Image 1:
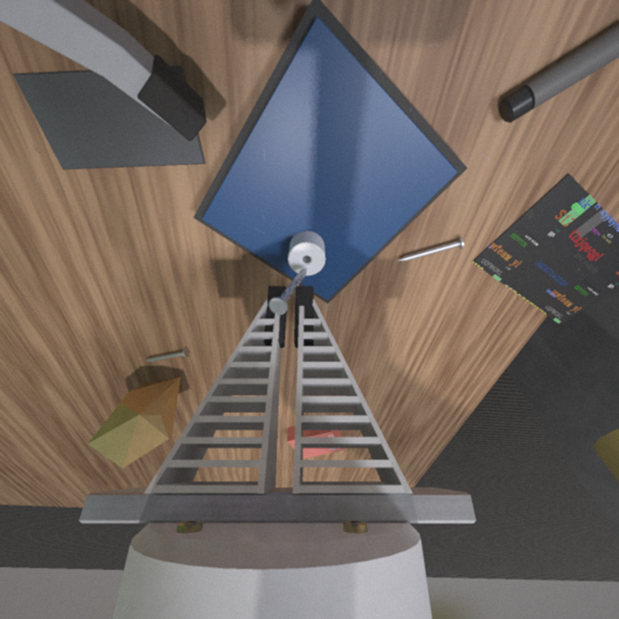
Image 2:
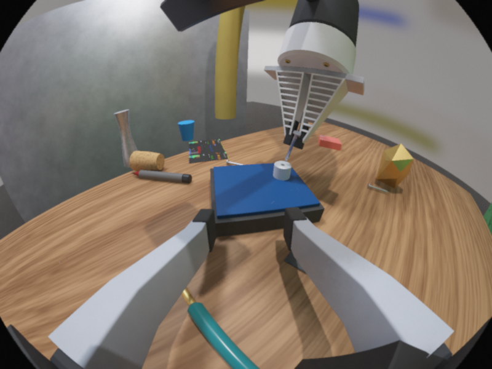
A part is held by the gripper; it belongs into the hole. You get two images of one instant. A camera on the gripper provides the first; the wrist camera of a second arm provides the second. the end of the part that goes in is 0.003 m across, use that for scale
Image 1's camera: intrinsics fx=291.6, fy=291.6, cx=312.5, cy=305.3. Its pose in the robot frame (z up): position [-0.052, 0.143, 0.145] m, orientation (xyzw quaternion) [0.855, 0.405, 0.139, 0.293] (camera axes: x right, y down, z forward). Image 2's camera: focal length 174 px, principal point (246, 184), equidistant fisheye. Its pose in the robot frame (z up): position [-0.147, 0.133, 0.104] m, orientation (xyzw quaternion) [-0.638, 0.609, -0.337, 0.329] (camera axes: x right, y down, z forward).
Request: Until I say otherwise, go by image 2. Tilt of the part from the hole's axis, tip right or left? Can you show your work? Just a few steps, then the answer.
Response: Tip at (285, 161)
30 mm back along its center line: (296, 135)
If it were straight, that would be at (289, 130)
The difference has a component of 7.1 px right
At about 1.18 px/mm, that's 7.1 / 1.18 = 6.0 mm
Its back end leans asin(6.0 / 30) = 12° that way, so its tip points left
Final answer: left

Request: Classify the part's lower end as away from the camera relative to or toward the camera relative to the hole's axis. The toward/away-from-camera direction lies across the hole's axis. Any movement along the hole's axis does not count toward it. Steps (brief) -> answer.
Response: Image 2: tip at (285, 161), hole at (283, 164)
Image 1: tip at (306, 268), hole at (306, 260)
Let g be the gap along the axis, d the offset away from image 2's camera, and s the offset to the right in image 2
s ≈ 1.6 mm
In image 2 it looks 2.7 mm out along the axis: 0.9 g + 0.44 d = 2.7
In image 1 it looks 3.6 mm out along the axis: 0.48 g + 0.77 d + 0.42 s = 3.6
Solving: g = 1.6 mm, d = 2.8 mm
Final answer: away

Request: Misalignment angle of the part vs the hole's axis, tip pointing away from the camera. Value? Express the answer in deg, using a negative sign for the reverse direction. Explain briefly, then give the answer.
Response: If it were straight, the part would be seen about 65° from end-on
It's seen about 53° from end-on
Its back end leans 65 - 53 = 12° toward the camera, so its tip points away from the camera
Final answer: 12
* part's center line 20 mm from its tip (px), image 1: (290, 289)
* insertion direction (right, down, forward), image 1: [0.00, -0.61, 0.79]
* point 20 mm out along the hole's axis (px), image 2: (285, 144)
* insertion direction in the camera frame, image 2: [-0.03, 0.83, 0.56]
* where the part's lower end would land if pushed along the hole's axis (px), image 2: (284, 163)
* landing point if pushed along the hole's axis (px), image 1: (306, 266)

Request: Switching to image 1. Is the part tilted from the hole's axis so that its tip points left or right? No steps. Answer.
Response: right

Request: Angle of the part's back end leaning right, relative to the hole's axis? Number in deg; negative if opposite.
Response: -16
